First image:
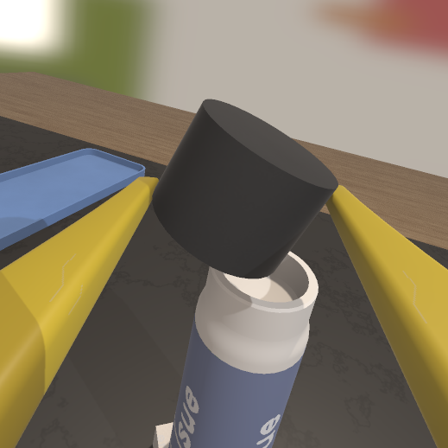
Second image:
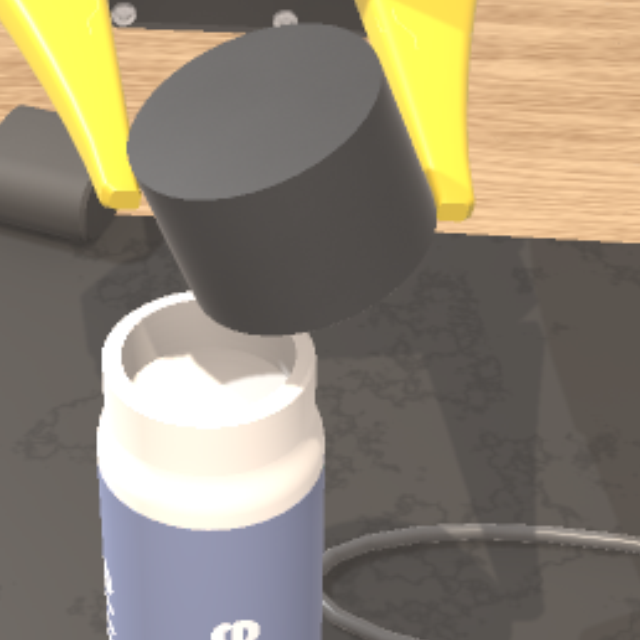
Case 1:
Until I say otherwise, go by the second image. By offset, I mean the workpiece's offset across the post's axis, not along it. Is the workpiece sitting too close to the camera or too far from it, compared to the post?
Too far
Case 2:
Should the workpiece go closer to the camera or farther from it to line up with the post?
Closer
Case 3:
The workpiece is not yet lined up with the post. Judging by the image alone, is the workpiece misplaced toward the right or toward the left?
Toward the right
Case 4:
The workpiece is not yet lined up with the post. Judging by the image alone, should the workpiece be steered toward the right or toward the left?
Toward the left
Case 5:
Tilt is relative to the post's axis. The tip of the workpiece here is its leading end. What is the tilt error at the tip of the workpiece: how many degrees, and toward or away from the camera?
3° away from the camera
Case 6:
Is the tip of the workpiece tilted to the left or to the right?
The tip is tilted to the right.
